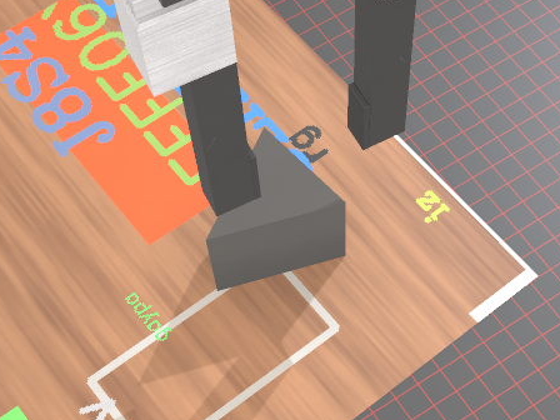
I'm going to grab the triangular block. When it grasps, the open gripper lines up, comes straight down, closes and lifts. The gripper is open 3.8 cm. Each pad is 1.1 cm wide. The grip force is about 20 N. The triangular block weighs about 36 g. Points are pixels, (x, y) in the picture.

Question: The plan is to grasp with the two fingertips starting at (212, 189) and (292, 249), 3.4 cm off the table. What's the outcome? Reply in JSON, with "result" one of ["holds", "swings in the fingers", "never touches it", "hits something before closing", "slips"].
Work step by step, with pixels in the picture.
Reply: Way in: clear.
The fingers overlap it by 0.6 cm from their tips.
Width at the pads: 2.2 cm
Once gripped, the pads press on it about 25° from head-on.
Weight: about 36 g
Center of mass: (275, 217), 1.1 cm horizontally from the middle of where it's gripped
The pads can hold that.
Answer: {"result": "holds"}
